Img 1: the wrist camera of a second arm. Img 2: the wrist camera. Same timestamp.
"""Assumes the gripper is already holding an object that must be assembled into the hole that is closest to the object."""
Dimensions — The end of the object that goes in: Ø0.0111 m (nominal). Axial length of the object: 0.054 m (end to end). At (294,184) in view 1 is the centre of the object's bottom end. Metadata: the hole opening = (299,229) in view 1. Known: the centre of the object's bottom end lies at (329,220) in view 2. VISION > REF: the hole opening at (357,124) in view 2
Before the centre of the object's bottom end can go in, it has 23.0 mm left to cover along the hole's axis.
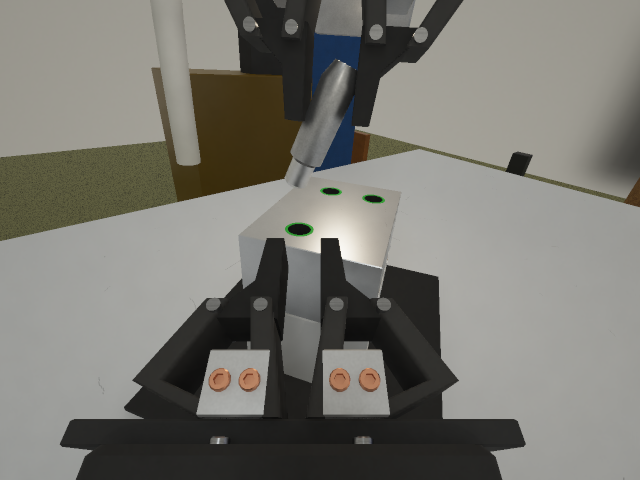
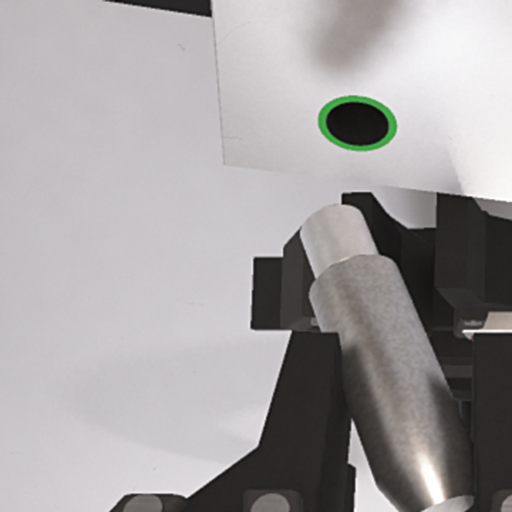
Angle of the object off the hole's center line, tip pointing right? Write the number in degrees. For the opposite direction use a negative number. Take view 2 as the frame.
-21

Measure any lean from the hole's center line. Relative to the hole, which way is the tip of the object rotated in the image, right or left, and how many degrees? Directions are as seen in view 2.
Left, 21 degrees

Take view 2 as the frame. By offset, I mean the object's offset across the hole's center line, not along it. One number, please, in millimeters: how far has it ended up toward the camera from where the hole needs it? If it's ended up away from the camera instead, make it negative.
+1 mm

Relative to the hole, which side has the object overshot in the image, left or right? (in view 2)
Left

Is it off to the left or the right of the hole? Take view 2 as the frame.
left

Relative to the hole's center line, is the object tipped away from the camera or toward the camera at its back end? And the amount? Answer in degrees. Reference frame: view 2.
5° toward
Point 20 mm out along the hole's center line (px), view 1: (300,192)
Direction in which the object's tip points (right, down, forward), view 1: [-0.42, 0.76, 0.49]
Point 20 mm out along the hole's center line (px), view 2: (351,211)
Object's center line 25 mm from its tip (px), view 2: (376,339)
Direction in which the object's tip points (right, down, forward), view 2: [-0.36, -0.82, 0.45]
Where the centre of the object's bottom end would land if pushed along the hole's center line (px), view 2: (338,117)
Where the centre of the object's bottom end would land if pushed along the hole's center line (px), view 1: (293,226)
